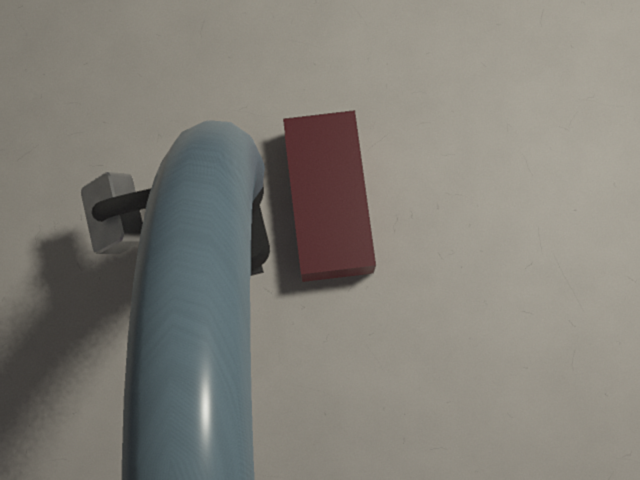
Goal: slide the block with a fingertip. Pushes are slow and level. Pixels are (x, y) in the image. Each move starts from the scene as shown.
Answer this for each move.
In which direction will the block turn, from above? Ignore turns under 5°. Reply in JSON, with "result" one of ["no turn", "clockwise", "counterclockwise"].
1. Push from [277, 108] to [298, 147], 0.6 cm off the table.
{"result": "no turn"}
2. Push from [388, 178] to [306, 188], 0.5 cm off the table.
{"result": "counterclockwise"}
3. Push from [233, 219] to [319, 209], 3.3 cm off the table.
{"result": "counterclockwise"}
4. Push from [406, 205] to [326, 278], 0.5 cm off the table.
{"result": "clockwise"}
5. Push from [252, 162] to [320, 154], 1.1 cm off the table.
{"result": "clockwise"}
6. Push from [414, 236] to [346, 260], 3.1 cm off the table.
{"result": "clockwise"}
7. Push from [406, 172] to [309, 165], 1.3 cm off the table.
{"result": "counterclockwise"}
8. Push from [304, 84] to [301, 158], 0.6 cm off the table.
{"result": "counterclockwise"}
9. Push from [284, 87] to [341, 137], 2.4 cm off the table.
{"result": "clockwise"}
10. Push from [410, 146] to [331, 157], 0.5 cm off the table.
{"result": "counterclockwise"}
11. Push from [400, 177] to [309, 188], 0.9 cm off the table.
{"result": "counterclockwise"}
